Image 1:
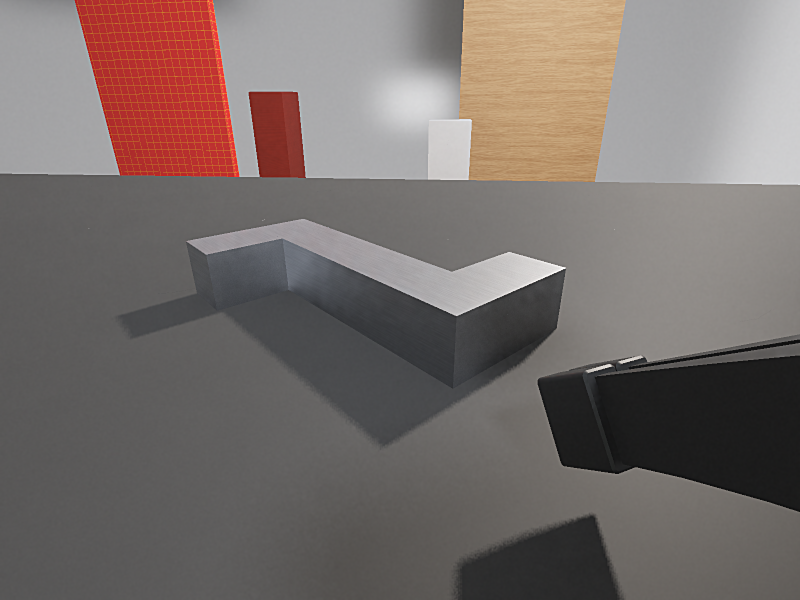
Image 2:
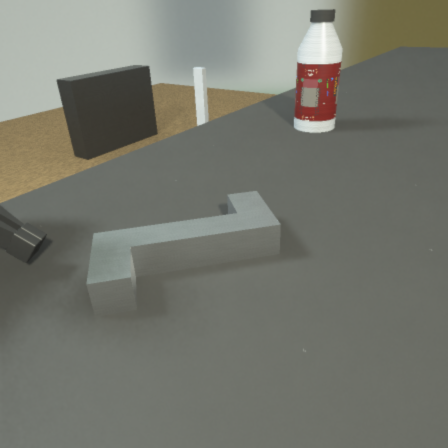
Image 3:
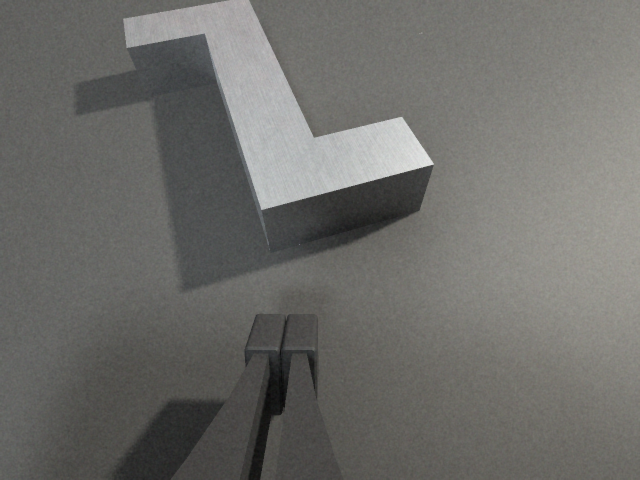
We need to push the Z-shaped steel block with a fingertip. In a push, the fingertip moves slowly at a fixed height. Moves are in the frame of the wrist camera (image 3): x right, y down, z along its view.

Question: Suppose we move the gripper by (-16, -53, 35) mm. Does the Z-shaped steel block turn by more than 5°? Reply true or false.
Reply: false
